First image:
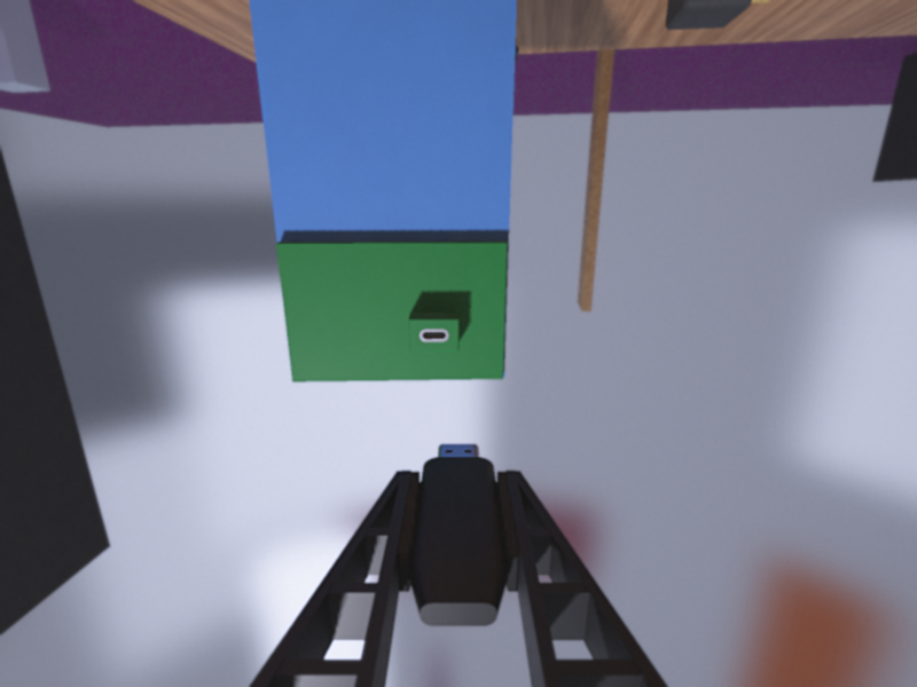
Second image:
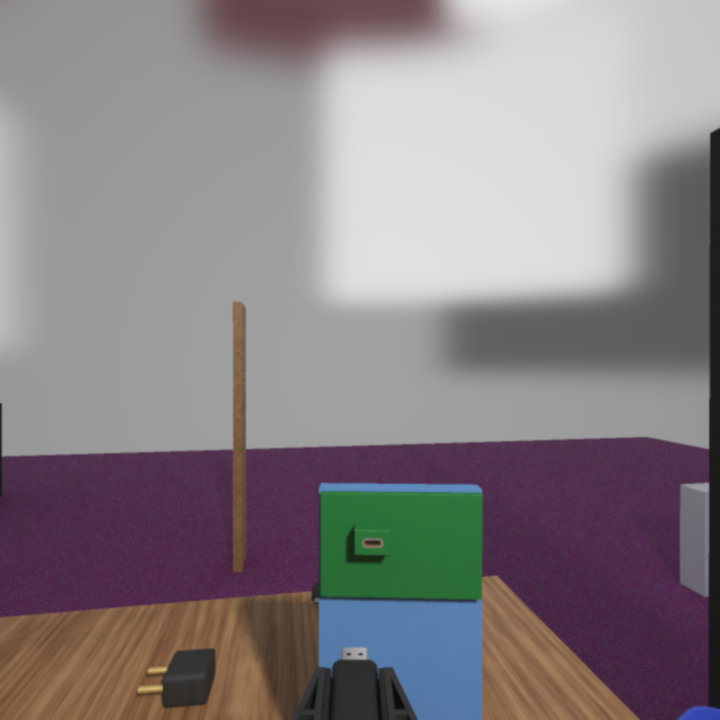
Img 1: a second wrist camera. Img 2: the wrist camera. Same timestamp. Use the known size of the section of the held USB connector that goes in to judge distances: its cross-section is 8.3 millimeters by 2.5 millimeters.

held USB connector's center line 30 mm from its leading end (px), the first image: (458, 561)
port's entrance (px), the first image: (434, 335)
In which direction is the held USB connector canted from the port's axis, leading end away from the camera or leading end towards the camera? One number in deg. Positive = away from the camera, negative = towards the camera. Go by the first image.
0
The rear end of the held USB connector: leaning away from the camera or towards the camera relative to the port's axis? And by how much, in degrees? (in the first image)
0°
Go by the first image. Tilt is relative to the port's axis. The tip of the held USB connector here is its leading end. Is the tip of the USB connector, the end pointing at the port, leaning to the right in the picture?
Yes
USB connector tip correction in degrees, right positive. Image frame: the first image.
-2
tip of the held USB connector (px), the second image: (354, 651)
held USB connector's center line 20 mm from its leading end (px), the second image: (354, 702)
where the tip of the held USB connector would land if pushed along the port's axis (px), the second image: (360, 542)
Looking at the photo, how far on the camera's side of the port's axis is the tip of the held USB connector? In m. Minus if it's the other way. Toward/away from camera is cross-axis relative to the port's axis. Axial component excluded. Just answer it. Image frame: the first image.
-0.0004
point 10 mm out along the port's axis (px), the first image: (433, 343)
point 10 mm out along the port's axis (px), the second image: (372, 551)
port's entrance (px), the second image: (372, 543)
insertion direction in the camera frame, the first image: [-0.04, -0.30, 0.95]
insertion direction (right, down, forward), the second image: [0.04, 0.00, 1.00]
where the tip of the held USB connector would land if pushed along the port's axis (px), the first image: (450, 336)
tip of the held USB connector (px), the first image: (458, 448)
